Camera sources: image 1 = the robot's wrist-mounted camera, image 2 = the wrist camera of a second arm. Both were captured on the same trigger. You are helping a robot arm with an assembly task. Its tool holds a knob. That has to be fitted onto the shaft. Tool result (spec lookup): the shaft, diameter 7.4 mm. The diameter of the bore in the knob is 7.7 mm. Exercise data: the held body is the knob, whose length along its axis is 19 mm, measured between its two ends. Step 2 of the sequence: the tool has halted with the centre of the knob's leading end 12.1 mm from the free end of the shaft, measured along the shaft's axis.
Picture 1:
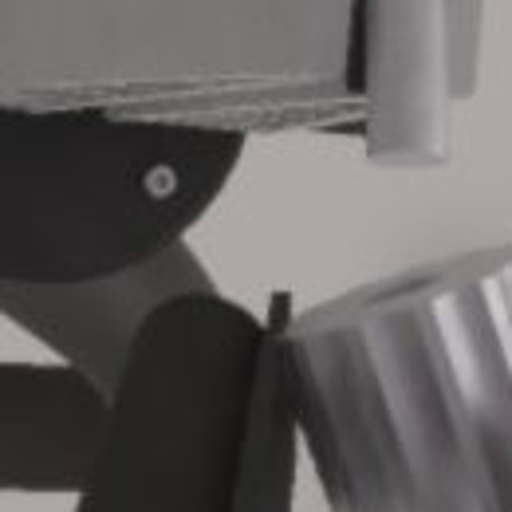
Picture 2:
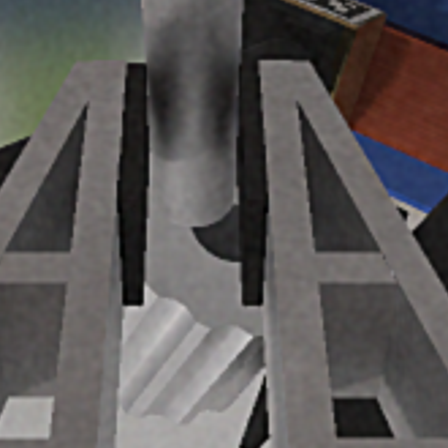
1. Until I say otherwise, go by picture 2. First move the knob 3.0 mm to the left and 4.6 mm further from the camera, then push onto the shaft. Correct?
No. That move goes the wrong way. Swing the knob's back end 23° to the right and 2° further from the camera, pivoting on its leading end. Shift the knob 3.0 mm to the left and 4.6 mm nearer to the camera. Then guide it straight on.
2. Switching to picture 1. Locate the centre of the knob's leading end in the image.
(403, 289)
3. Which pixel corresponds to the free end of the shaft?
(406, 160)
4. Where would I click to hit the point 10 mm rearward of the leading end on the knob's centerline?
(440, 399)
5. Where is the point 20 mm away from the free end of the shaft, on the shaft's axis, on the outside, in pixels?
(406, 385)
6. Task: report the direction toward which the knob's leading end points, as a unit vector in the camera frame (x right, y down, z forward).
[-0.32, -0.94, -0.15]
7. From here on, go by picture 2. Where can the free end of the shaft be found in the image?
(193, 193)
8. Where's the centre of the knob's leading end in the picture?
(225, 229)
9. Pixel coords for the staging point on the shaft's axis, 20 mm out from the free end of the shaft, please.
(194, 309)
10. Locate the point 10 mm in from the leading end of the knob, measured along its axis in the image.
(187, 282)
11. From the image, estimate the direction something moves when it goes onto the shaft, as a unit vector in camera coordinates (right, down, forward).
[-0.01, -0.60, -0.80]
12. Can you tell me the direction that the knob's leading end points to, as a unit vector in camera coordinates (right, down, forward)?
[0.39, -0.58, -0.72]
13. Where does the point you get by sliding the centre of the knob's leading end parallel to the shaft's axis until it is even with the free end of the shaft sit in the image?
(228, 153)
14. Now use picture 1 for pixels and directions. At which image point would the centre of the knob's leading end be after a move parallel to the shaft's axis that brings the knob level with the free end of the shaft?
(403, 147)
